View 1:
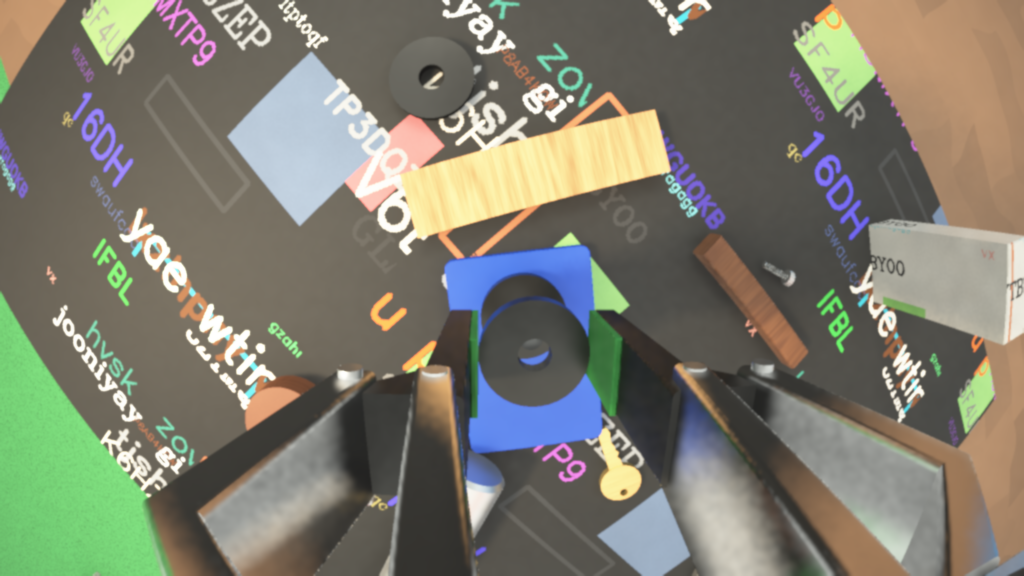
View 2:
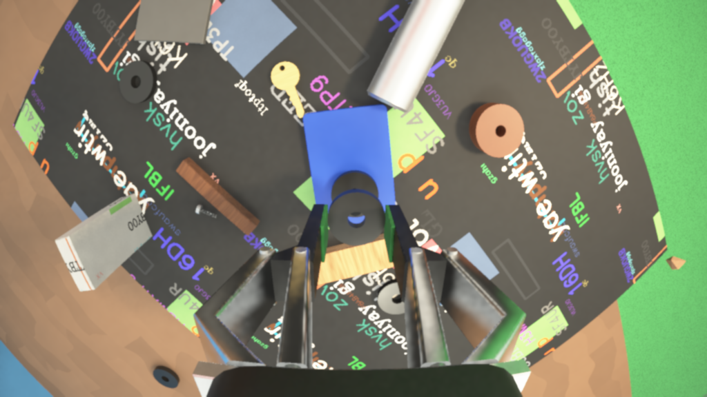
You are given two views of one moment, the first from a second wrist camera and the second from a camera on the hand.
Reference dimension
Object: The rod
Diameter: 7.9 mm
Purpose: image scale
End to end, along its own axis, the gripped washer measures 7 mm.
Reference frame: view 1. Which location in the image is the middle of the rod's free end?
(531, 338)
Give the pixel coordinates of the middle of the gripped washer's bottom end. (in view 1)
(532, 348)
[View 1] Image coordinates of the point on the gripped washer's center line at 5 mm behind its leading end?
(534, 353)
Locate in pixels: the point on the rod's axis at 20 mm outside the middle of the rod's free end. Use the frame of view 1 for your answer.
(537, 357)
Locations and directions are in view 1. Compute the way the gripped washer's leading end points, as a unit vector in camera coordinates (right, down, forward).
[-0.06, -0.18, 0.98]
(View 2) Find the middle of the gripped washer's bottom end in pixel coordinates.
(356, 215)
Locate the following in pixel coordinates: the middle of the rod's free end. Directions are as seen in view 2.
(355, 210)
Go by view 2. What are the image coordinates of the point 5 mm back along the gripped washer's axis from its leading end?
(356, 218)
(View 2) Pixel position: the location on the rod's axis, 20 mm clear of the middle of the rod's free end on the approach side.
(355, 223)
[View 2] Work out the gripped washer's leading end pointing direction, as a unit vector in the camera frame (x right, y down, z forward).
[-0.01, -0.33, 0.94]
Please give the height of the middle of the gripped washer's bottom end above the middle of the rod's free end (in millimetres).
10
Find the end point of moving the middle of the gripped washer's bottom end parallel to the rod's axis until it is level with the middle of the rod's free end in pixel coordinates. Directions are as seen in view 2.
(356, 209)
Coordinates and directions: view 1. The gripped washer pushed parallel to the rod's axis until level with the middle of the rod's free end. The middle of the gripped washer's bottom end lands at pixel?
(529, 339)
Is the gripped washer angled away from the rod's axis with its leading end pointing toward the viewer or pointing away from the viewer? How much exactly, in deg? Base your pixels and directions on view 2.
0°
